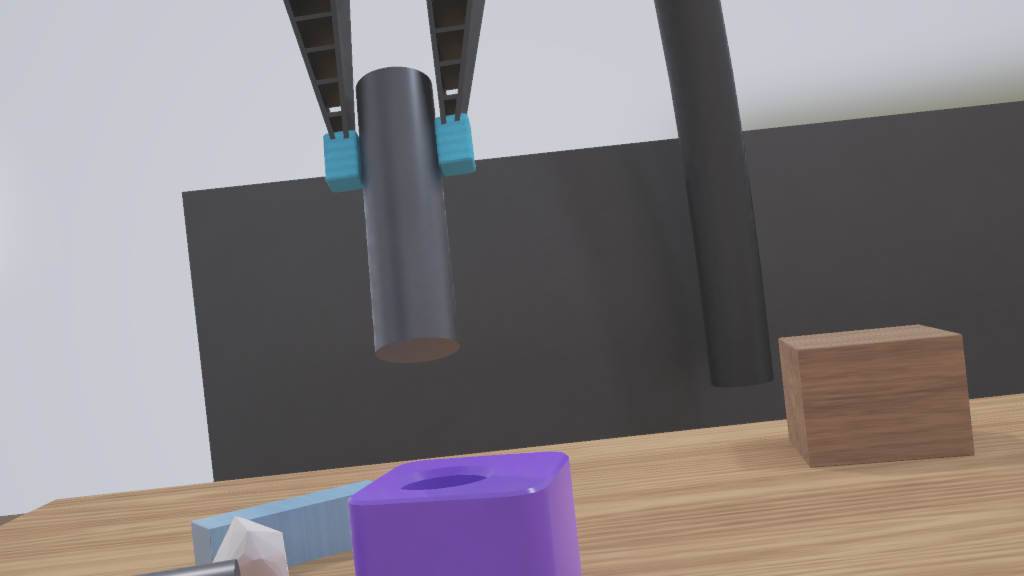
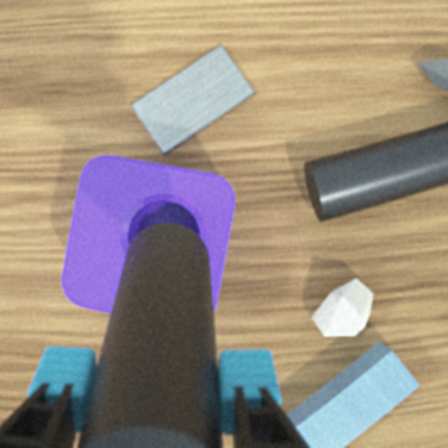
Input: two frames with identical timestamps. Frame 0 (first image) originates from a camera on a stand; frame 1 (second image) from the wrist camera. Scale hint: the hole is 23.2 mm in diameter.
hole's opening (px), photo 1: (443, 477)
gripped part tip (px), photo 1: (417, 350)
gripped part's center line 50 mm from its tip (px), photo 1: (402, 180)
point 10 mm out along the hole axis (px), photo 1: (438, 438)
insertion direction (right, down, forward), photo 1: [0.11, 0.99, 0.01]
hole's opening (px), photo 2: (163, 237)
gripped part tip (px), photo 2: (167, 262)
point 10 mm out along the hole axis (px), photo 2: (160, 238)
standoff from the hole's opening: 32.8 mm
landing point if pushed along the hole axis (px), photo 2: (175, 255)
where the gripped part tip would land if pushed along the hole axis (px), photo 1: (431, 474)
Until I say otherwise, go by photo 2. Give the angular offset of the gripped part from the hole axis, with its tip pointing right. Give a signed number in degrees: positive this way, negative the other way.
-2
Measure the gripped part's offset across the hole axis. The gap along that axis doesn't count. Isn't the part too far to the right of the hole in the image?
Yes
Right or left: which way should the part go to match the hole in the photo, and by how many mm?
Left, 3.7 mm
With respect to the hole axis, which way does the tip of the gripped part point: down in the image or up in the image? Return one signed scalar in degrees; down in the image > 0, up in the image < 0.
-20
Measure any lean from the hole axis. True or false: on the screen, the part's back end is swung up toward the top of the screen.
False
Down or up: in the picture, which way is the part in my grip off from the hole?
down
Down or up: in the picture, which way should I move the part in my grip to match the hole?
up
